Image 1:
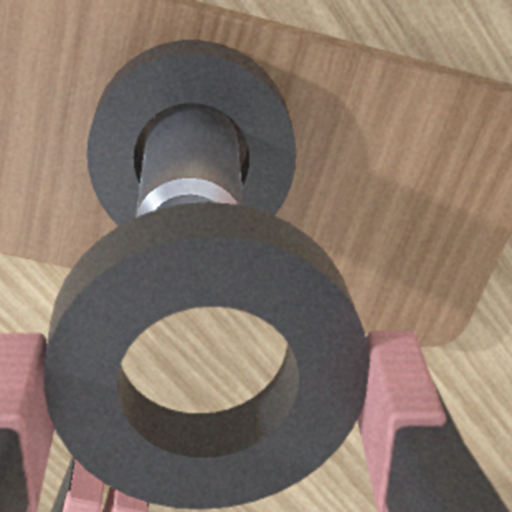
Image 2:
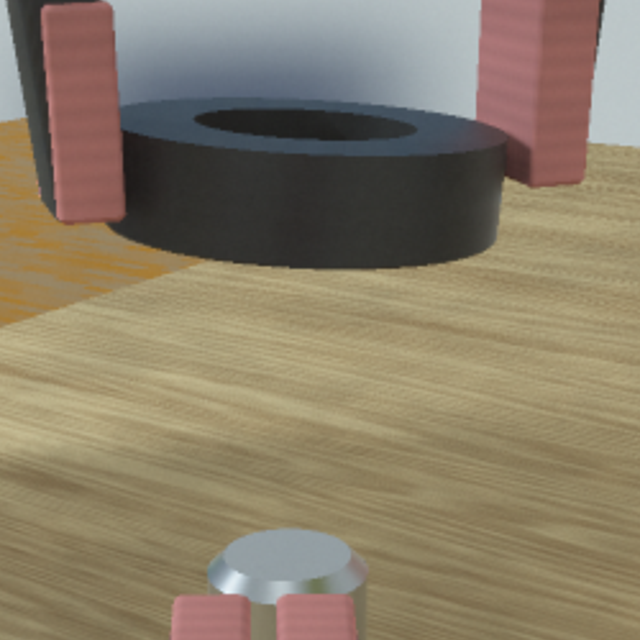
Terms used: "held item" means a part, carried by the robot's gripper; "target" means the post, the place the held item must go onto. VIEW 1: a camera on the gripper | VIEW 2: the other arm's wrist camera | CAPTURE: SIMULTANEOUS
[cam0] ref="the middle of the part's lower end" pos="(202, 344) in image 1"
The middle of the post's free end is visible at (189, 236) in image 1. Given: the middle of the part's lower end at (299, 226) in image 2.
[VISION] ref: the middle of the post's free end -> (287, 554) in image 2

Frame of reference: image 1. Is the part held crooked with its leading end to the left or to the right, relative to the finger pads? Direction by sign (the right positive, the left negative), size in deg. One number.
-4
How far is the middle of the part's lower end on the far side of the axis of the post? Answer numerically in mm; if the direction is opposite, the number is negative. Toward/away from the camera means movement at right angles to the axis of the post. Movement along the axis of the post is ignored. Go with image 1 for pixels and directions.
-1.5
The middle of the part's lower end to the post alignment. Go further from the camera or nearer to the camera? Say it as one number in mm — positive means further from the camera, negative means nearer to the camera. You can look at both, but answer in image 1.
1.5
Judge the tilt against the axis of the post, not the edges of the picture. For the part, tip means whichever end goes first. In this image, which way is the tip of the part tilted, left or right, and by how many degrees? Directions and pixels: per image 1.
Left, 4 degrees
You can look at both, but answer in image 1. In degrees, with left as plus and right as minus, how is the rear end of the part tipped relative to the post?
-4°
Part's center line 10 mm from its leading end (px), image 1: (208, 384)
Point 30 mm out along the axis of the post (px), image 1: (187, 326)
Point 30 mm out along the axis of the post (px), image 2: (284, 299)
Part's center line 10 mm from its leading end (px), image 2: (305, 127)
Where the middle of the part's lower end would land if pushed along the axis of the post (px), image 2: (302, 546)
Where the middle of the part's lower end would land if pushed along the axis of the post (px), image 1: (202, 228)
